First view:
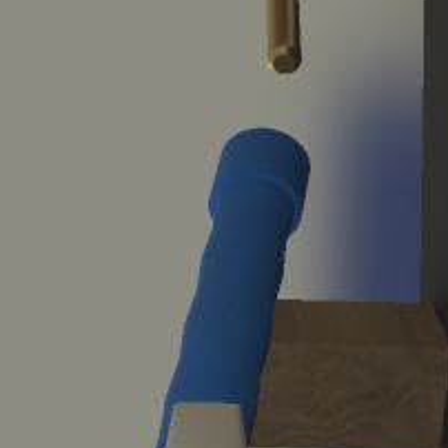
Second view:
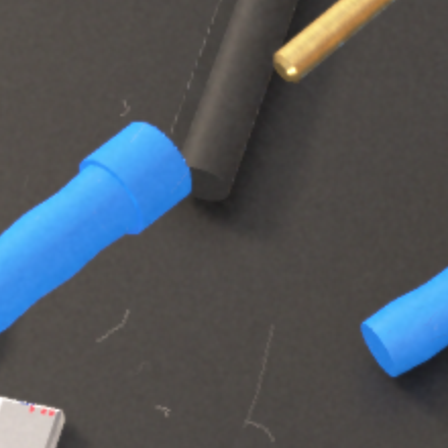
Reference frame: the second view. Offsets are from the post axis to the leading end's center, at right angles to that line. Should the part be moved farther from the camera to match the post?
Yes
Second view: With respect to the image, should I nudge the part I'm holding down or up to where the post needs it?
down
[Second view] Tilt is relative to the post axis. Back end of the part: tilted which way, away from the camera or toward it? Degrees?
Toward the camera, 9°
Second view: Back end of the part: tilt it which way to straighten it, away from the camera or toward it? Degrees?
Away from the camera, 9°
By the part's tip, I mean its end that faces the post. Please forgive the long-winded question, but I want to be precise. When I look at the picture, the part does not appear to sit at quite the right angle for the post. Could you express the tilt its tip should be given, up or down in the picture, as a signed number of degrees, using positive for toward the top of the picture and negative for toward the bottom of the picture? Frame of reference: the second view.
+2°
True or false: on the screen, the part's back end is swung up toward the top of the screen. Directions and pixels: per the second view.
True
